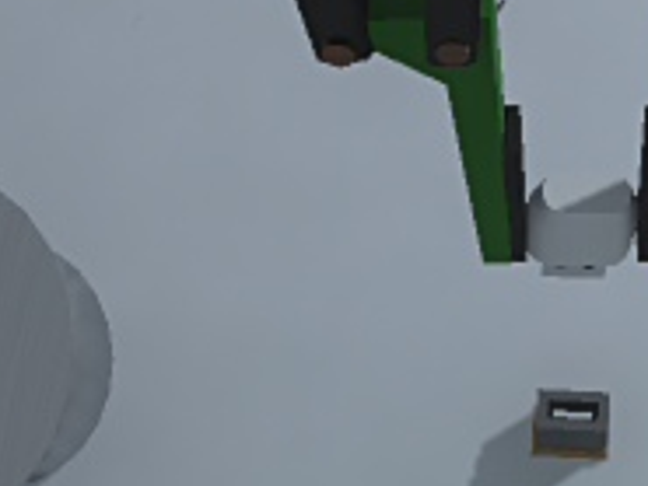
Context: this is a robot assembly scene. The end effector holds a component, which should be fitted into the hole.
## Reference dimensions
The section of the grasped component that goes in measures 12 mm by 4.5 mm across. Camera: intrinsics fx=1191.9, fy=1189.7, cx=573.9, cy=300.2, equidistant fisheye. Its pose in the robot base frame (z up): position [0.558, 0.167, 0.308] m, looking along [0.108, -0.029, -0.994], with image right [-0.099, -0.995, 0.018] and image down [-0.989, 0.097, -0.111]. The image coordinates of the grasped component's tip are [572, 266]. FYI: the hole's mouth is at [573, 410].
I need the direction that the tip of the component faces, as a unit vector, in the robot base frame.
[-0.24, 0.08, -0.97]
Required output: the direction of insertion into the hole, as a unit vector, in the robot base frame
[-0.31, 0.05, -0.95]
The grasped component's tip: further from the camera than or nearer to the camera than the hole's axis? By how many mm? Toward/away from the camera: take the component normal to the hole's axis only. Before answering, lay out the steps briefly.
Tip at [572, 266], hole at [573, 410]
Gap along the axis ≈ 74.5 mm
Pushed straight in, it lands at [562, 402]
Its miss has a component of 7.1 px further from the camera
Scale that way ≈ 3.82 px/mm
Offset = 7.1 / 3.82 = 1.9 mm
Answer: 1.9 mm further
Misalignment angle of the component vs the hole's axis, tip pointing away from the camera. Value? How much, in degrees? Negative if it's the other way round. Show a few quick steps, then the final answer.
If it were straight, the component would be seen about 27° from end-on
It's seen about 23° from end-on
Its tail end leans 27 - 23 = 4° nearer to the camera, so its tip points further from the camera
Answer: 4
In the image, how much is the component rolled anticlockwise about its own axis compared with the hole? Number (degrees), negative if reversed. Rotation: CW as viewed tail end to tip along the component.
3
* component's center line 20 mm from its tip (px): [581, 222]
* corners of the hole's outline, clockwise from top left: [548, 399], [598, 402], [597, 421], [547, 418]
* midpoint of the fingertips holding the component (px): [581, 241]
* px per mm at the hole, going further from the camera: 3.8
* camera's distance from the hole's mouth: 29.3 cm
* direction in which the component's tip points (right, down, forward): [-0.07, 0.36, 0.93]
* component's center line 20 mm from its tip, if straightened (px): [576, 215]
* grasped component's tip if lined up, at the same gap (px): [586, 277]
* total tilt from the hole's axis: 5°
